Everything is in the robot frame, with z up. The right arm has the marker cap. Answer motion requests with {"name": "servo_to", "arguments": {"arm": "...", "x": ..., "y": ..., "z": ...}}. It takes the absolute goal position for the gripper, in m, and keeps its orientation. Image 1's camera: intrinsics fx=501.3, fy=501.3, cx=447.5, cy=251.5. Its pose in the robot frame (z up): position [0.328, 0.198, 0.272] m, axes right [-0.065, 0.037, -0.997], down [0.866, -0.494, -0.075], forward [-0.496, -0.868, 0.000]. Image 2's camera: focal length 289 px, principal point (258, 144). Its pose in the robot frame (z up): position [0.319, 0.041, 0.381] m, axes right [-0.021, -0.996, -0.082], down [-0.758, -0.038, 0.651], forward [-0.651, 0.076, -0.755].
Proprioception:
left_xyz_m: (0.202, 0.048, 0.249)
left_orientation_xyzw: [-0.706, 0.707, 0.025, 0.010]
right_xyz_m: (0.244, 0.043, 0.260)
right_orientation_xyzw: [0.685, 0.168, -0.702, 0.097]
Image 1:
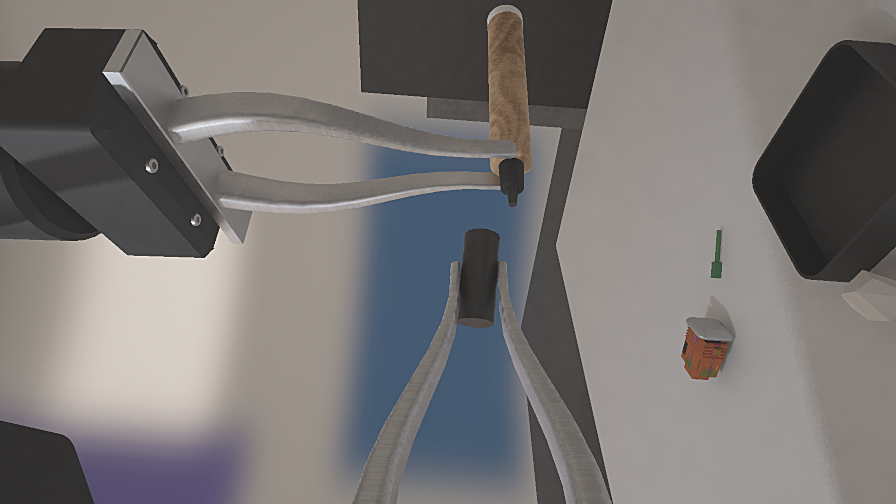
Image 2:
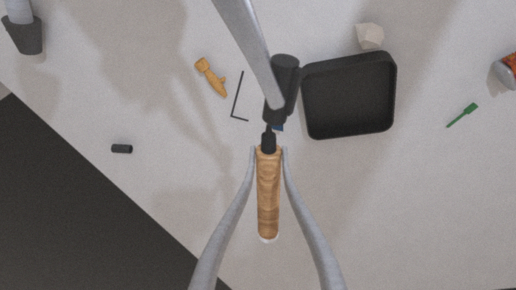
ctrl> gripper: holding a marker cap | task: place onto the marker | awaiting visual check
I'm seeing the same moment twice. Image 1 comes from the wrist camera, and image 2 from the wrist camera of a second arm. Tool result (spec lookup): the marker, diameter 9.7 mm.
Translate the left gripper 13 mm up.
{"name": "servo_to", "arguments": {"arm": "left", "x": 0.202, "y": 0.048, "z": 0.262}}
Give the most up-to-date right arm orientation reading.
[0.685, 0.168, -0.702, 0.097]
